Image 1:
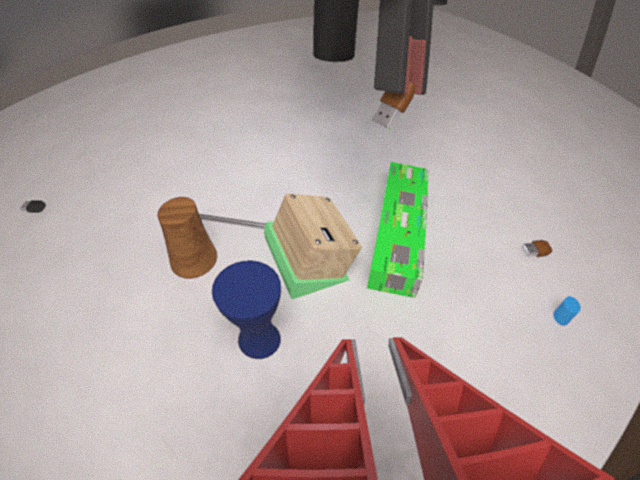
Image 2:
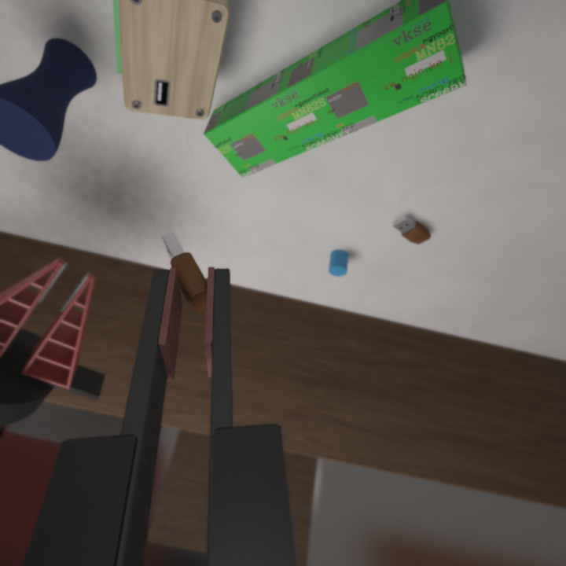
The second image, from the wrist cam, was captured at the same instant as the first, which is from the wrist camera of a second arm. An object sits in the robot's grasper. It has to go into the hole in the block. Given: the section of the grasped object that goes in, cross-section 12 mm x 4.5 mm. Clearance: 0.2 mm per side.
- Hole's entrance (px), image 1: [327, 234]
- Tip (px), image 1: [380, 124]
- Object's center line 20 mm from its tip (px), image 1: [398, 95]
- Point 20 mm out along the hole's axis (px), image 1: [339, 211]
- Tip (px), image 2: [170, 244]
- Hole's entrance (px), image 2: [161, 93]
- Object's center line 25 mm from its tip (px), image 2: [197, 292]
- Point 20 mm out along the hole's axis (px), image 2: [165, 124]
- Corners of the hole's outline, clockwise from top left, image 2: [157, 80], [168, 82], [166, 105], [155, 103]
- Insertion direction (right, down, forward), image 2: [-0.21, -0.90, 0.38]
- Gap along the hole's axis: 83.3 mm
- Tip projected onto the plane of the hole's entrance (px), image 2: [153, 92]
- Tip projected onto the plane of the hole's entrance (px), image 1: [322, 234]
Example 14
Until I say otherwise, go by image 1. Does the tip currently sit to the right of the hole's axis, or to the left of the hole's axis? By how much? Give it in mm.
Left, 2.7 mm
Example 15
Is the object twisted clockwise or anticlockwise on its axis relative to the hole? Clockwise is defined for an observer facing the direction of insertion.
Anticlockwise
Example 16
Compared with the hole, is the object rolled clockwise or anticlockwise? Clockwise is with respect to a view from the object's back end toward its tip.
Anticlockwise
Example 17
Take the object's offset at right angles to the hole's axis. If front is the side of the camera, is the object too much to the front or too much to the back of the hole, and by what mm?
Too much to the front, 2.5 mm.
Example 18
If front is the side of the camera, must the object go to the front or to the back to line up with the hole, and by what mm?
To the back, 2.5 mm.
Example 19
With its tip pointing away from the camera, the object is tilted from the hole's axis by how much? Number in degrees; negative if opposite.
-20
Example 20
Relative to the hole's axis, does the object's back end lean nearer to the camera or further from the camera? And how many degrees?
Further, 20°
